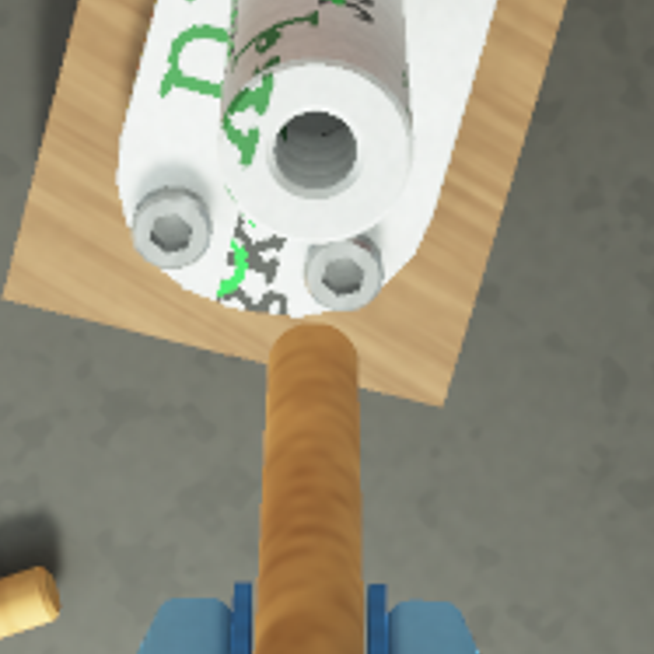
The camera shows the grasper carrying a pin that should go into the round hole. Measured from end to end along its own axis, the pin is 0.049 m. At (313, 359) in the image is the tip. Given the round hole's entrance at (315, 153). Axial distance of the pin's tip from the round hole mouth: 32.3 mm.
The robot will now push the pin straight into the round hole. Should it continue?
Yes. It's lined up and straight, so slide it straight in.
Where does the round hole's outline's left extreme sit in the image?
(273, 152)
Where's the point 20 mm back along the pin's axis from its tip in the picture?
(311, 533)
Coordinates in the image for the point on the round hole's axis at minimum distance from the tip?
(312, 362)
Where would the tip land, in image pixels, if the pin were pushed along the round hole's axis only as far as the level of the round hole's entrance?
(316, 150)
